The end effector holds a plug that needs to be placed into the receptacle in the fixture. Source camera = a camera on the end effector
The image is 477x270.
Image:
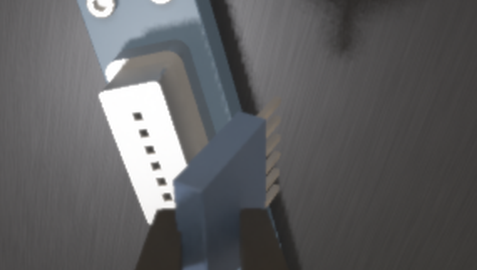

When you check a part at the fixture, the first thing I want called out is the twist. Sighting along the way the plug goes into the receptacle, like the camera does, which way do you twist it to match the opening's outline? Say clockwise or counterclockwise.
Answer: counterclockwise

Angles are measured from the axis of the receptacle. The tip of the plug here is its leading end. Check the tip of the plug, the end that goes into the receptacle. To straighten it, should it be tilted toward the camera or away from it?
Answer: Away from it

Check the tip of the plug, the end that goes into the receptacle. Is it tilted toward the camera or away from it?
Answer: Toward the camera

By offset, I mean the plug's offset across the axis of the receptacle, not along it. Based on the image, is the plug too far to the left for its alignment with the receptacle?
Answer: No

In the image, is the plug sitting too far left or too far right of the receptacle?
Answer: Right

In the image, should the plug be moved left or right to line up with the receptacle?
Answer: Left

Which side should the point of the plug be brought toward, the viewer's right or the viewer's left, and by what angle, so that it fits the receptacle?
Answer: The viewer's left, 16°

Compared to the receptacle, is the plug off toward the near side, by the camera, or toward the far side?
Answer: Toward the near side, 16.4 mm.

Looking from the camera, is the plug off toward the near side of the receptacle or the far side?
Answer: Near side

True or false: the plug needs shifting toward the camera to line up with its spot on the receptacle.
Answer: False
